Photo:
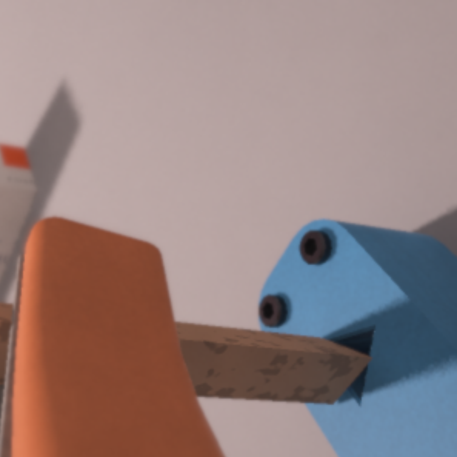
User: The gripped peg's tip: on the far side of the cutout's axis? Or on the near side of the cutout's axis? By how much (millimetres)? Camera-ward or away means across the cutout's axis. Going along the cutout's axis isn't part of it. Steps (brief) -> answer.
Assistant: Leading end at (341, 366), cutout at (349, 358)
Gap along the axis ≈ 0.3 mm
Pushed straight in, it lands at (342, 366)
Its miss has a component of 6.8 px to the far side
Scale that way ≈ 5.39 px/mm
Offset = 6.8 / 5.39 = 1.3 mm
Answer: far side, 1.3 mm
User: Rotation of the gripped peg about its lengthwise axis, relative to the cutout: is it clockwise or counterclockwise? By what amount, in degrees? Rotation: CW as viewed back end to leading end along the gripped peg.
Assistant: clockwise, 30 deg
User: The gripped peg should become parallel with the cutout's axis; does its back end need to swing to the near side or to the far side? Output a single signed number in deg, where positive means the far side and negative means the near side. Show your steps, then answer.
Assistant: If it were straight, the gripped peg would be seen about 44° from end-on
It's seen about 43° from end-on
Its back end leans 44 - 43 = 1° to the near side, so its leading end points to the far side
Answer: 1
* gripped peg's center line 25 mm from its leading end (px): (199, 353)
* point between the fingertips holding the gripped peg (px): (67, 302)
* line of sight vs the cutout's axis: 44 deg
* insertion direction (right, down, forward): [0.91, 0.13, 0.39]
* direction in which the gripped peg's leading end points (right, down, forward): [0.90, 0.16, 0.40]
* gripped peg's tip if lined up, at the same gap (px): (347, 358)
